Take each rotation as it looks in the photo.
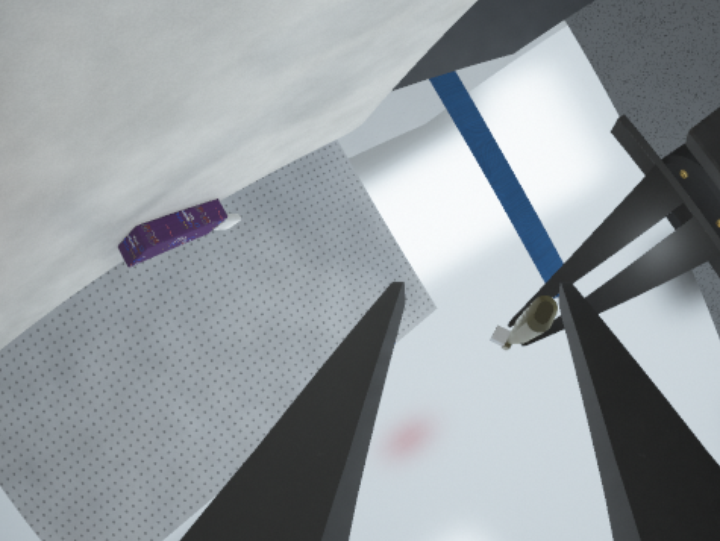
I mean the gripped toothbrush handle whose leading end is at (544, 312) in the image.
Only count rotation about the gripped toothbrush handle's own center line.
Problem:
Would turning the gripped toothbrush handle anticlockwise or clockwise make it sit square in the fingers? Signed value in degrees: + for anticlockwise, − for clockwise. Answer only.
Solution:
-29
